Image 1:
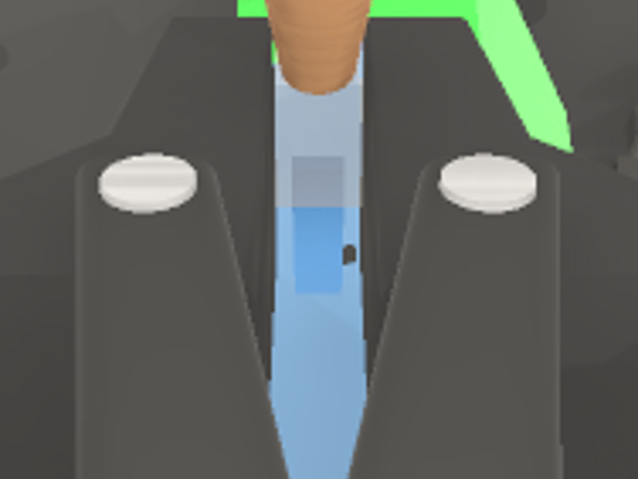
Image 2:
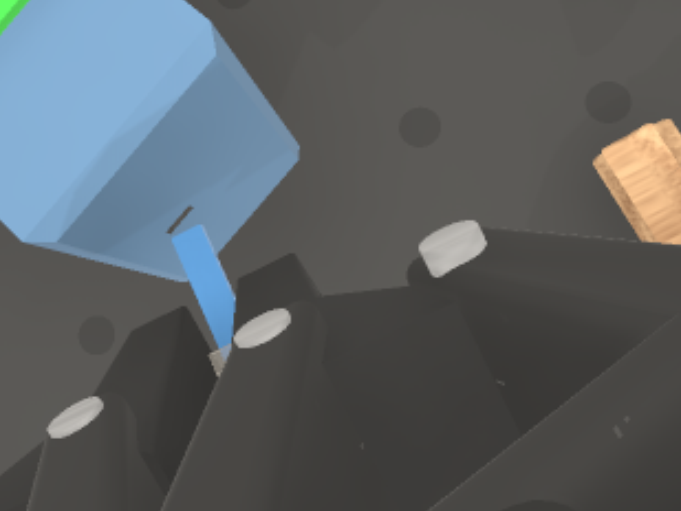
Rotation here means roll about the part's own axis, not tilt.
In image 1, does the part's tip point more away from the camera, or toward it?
away
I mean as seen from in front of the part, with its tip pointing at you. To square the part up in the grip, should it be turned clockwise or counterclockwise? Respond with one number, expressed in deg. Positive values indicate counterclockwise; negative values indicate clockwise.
0
